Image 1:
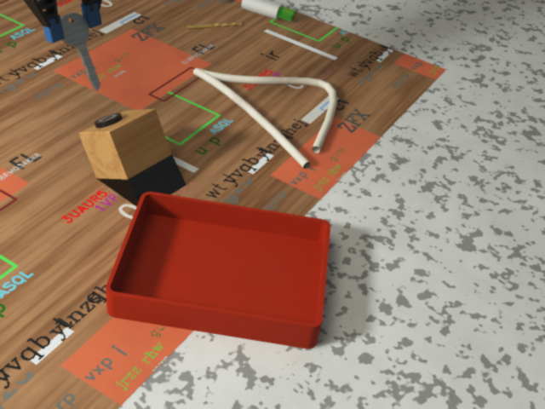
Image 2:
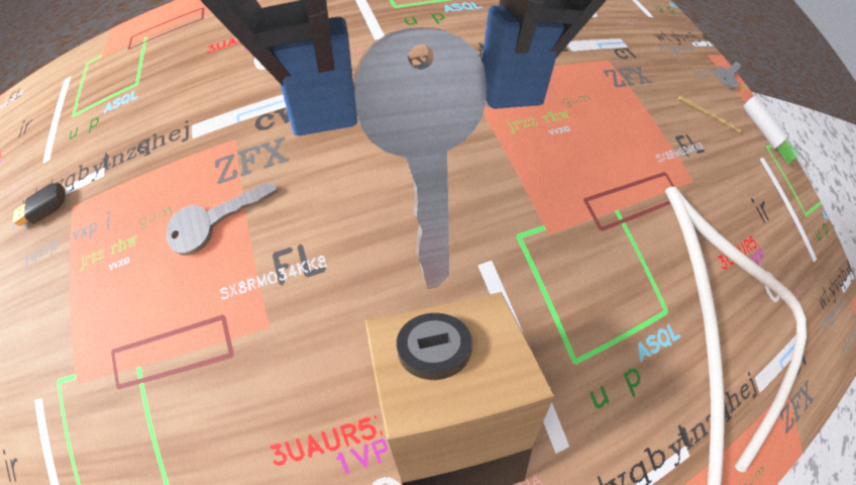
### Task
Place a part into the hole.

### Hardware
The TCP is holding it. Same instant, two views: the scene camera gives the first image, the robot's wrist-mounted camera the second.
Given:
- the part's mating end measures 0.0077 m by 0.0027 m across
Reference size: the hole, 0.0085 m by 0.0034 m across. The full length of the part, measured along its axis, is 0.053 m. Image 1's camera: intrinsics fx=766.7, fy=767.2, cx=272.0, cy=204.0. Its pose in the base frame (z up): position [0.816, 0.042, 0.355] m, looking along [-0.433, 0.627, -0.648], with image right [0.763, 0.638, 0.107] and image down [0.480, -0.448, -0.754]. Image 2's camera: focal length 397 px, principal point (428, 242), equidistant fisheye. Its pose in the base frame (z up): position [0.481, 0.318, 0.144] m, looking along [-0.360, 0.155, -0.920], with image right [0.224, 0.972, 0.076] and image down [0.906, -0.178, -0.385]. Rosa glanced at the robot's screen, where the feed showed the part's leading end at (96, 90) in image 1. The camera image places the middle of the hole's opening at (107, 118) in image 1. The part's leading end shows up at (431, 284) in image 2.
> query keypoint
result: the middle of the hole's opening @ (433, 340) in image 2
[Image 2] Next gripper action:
It's lined up and straight, so slide it straight in.
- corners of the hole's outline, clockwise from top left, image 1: (101, 120), (110, 116), (113, 115), (104, 120)
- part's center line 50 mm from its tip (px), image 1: (69, 19)
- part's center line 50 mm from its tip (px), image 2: (418, 49)
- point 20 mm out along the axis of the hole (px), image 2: (430, 286)
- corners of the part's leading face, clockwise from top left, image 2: (424, 281), (434, 279), (437, 287), (427, 289)
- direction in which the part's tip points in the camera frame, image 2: [0.04, 0.78, 0.62]
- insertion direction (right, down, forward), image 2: [0.04, 0.78, 0.62]
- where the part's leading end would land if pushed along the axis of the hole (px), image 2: (434, 341)
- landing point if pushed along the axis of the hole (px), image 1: (107, 118)
